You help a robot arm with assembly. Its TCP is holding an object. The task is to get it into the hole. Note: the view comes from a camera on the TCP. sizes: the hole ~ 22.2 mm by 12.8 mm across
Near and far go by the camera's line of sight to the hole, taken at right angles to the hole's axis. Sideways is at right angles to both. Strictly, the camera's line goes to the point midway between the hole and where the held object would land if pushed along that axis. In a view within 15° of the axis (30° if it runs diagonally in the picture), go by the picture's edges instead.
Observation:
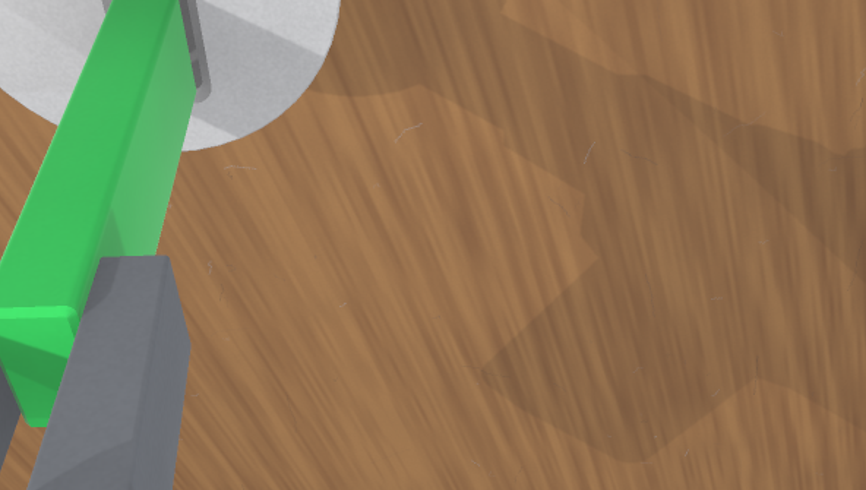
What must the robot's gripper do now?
It's lined up and straight, so guide it straight in.
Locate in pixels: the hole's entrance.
(157, 41)
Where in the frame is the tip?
(157, 44)
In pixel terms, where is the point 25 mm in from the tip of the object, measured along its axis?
(133, 114)
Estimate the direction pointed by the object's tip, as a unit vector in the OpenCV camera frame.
[-0.05, -0.70, 0.72]
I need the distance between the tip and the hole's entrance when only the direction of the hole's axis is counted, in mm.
1.1
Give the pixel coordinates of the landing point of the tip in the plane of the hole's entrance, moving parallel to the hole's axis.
(158, 41)
